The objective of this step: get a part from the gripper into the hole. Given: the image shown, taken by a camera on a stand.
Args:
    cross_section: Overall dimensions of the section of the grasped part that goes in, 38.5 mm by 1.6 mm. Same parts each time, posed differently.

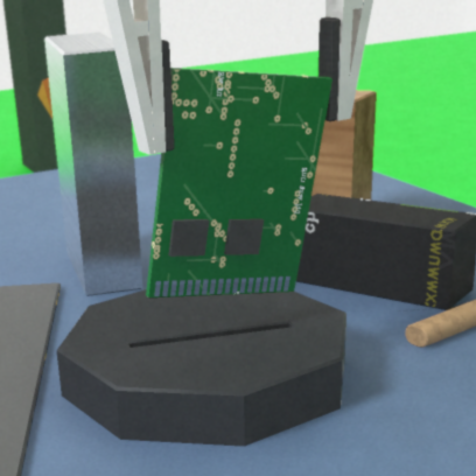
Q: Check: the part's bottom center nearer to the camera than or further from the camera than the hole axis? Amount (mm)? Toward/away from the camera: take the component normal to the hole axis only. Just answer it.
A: 2.4 mm nearer

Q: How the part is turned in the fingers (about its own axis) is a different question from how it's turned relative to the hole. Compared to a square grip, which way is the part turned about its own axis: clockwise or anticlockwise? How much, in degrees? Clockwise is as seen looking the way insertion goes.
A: 4° clockwise

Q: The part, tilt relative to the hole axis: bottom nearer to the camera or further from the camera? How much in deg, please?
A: 2° nearer

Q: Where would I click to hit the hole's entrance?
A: [210, 334]

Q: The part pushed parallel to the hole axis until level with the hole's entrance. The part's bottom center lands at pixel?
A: [223, 337]

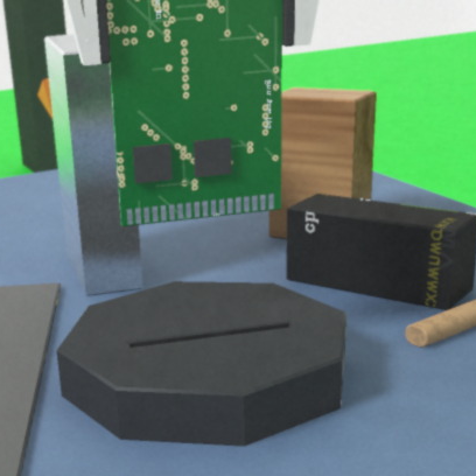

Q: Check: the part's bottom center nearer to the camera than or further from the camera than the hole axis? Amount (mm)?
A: 8.5 mm further

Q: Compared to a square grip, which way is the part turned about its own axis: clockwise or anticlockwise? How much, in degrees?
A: 0°

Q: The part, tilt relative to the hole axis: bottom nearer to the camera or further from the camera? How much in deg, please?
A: 1° nearer

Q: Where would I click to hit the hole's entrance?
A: [210, 334]

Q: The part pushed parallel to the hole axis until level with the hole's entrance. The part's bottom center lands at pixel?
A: [205, 320]

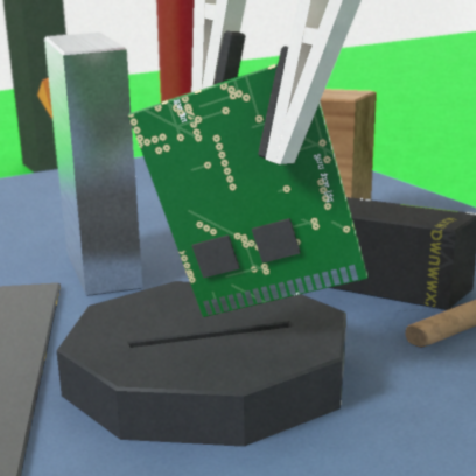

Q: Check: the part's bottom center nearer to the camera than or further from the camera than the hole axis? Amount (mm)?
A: 8.0 mm nearer

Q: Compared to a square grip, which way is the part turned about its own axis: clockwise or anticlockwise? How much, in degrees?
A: 33° anticlockwise

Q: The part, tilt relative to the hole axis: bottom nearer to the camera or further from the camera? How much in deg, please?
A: 2° further

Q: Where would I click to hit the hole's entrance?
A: [210, 334]

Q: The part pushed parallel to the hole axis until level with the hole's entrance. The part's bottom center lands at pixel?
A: [282, 346]

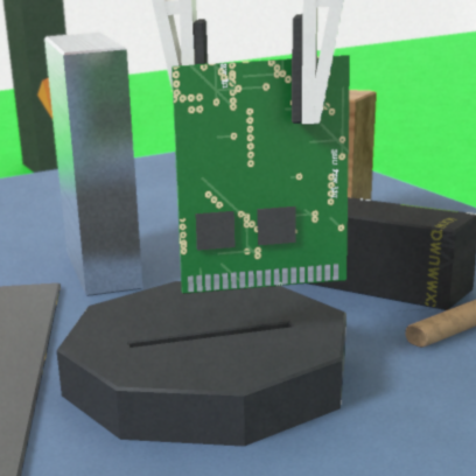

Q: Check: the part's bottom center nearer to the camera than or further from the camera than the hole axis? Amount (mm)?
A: 2.4 mm nearer

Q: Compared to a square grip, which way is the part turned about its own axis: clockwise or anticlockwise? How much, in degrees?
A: 19° anticlockwise

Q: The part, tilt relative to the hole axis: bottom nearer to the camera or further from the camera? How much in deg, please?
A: 7° nearer

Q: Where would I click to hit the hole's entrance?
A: [210, 334]

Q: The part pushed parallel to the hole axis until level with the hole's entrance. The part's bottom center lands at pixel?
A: [264, 336]

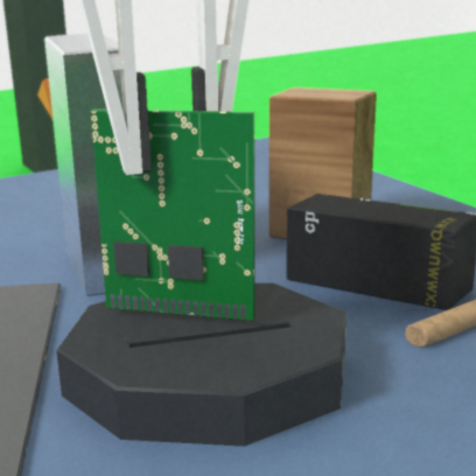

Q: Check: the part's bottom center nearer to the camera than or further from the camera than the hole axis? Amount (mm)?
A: 9.6 mm further

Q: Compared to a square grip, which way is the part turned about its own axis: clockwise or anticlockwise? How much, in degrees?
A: 30° clockwise

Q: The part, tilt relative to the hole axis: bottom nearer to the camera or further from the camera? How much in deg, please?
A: 1° further

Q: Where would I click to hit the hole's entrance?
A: [210, 334]

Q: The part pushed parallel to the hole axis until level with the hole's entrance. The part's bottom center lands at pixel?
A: [179, 320]

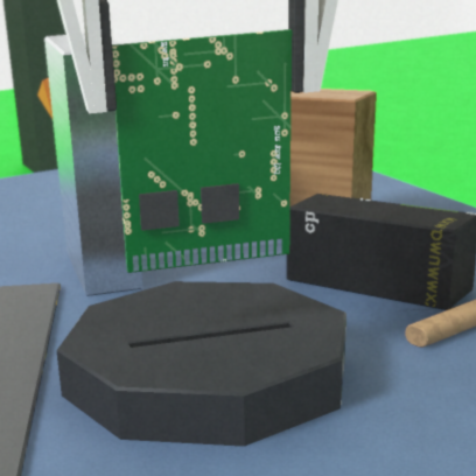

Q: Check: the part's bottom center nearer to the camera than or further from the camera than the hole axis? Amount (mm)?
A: 0.0 mm

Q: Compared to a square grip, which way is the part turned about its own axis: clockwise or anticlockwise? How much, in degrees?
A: 0°

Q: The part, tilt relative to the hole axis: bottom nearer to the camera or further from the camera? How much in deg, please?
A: 0°

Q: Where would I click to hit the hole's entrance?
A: [210, 334]

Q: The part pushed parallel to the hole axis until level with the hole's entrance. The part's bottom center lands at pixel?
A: [210, 334]
